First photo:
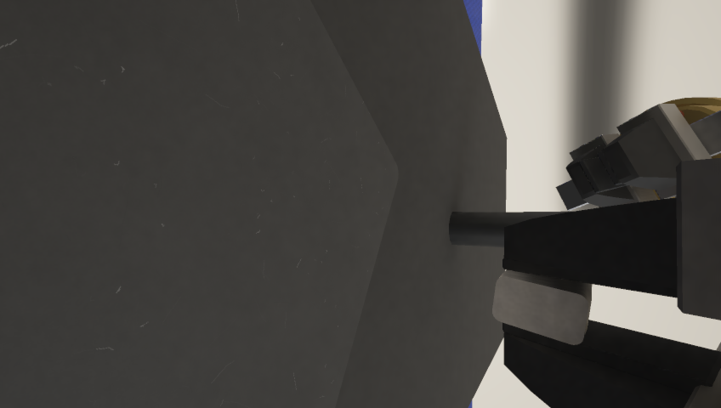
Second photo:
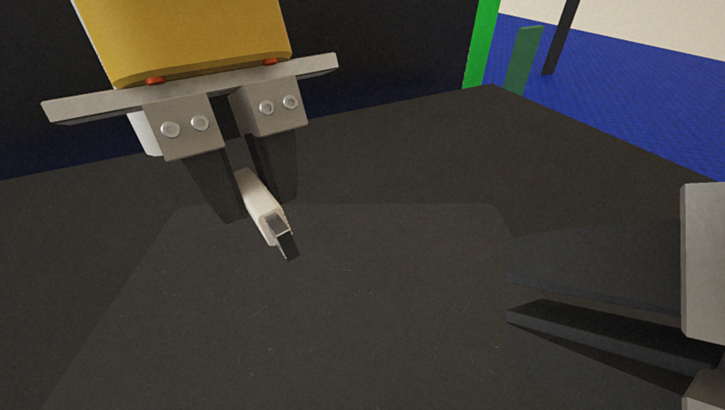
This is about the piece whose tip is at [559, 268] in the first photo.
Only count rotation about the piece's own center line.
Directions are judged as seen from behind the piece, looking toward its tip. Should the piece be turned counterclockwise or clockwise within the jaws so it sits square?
counterclockwise

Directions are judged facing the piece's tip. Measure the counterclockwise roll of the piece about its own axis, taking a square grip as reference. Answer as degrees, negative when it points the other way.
7.2
